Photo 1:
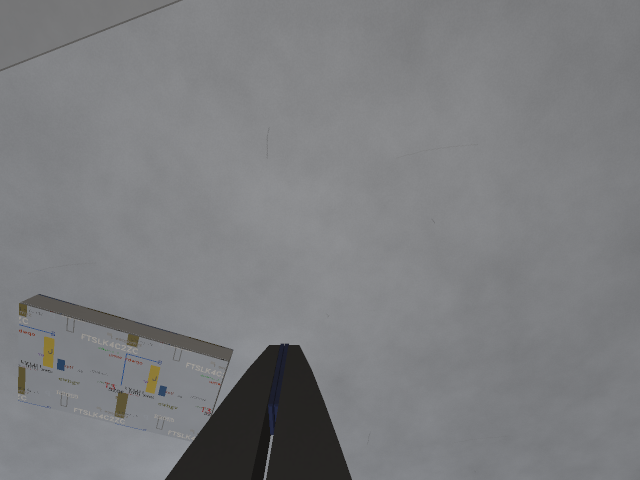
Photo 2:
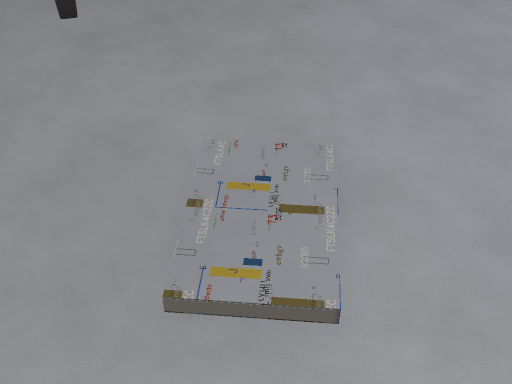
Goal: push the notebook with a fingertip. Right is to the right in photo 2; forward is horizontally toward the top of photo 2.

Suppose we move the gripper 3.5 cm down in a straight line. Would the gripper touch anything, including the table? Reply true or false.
false
